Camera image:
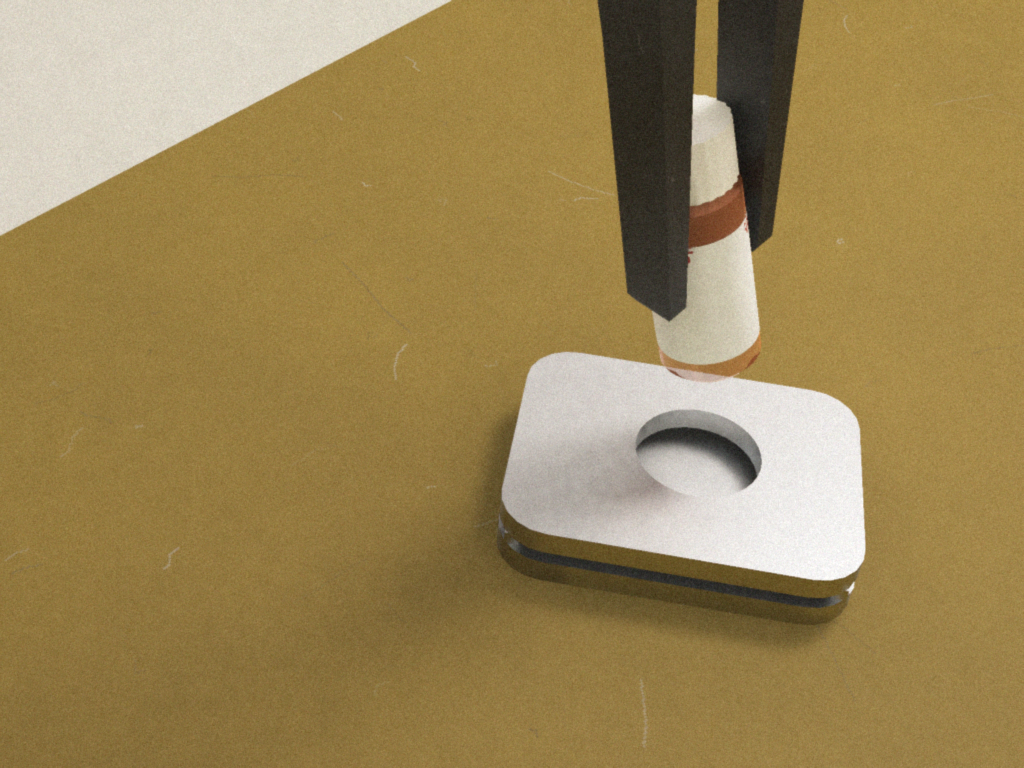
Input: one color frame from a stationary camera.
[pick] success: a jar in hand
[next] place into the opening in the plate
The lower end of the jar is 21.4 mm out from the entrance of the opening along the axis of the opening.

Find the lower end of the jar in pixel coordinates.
(711, 356)

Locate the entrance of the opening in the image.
(698, 451)

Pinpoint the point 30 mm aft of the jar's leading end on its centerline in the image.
(693, 232)

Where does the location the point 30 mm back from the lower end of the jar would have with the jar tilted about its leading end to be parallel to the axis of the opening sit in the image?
(739, 234)

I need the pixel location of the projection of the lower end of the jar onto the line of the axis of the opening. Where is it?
(716, 373)

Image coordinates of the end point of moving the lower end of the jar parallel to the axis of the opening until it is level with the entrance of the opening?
(693, 434)

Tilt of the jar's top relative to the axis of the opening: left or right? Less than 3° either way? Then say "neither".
Left

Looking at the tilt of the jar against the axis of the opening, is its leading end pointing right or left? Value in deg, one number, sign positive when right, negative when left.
16

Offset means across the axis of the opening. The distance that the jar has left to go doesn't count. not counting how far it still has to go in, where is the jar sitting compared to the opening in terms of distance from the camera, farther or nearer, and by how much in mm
farther, 5.0 mm

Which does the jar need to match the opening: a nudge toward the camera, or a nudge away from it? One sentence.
It needs a nudge toward the camera.

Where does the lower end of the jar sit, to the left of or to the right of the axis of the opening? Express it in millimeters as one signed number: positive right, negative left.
-1.8

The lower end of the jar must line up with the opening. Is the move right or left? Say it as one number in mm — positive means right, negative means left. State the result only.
1.8
